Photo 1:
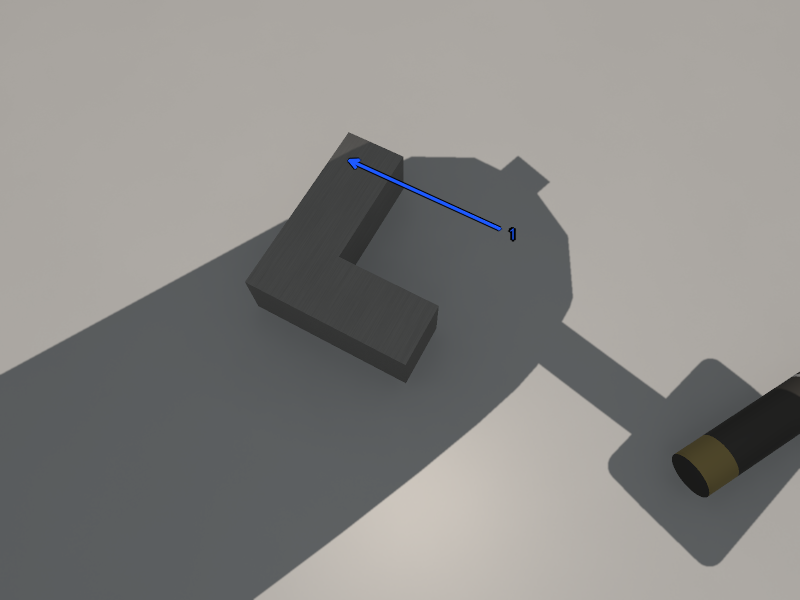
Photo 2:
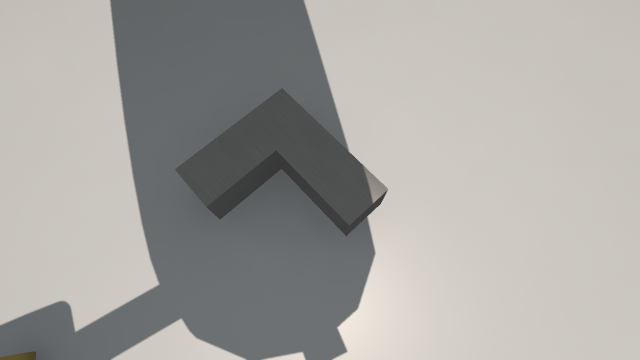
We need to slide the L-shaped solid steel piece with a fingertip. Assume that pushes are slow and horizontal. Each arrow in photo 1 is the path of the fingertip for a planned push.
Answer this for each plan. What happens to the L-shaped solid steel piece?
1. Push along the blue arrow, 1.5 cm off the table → It slides, and turns counterclockwise by about 25° (seen from above).
